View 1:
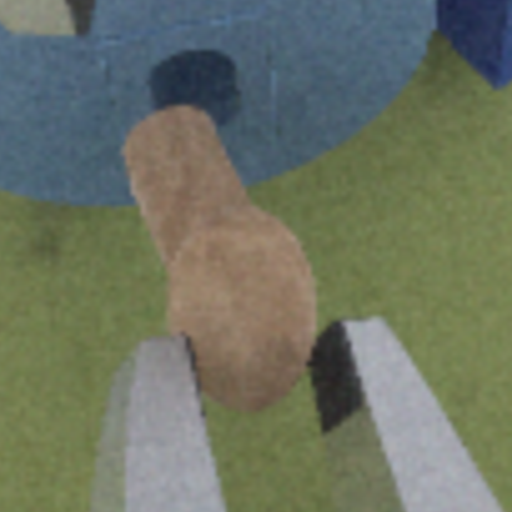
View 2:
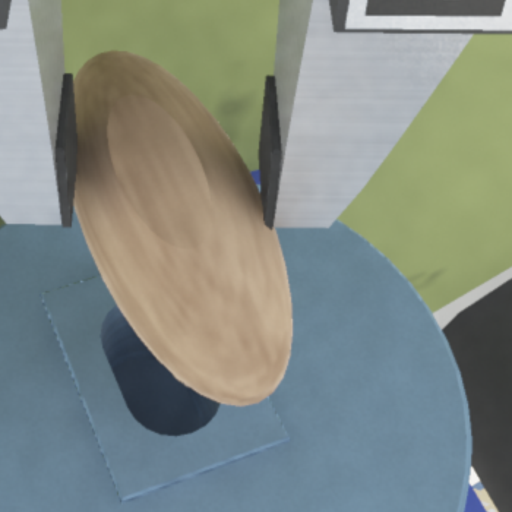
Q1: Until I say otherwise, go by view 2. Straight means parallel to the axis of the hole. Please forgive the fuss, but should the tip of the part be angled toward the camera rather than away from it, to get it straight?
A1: Yes
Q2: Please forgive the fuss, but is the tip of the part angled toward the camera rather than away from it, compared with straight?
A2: No
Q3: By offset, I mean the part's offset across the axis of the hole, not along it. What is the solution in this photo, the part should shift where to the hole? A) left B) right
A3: A
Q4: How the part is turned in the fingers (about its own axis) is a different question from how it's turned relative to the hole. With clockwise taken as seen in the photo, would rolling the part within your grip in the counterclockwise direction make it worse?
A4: Yes
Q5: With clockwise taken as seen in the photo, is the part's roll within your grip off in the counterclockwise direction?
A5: Yes
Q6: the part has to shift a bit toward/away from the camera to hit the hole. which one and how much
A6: toward, 2.8 mm
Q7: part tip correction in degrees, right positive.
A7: -10
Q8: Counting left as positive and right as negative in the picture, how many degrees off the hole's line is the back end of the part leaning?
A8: 10°
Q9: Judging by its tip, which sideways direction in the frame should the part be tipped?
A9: Left
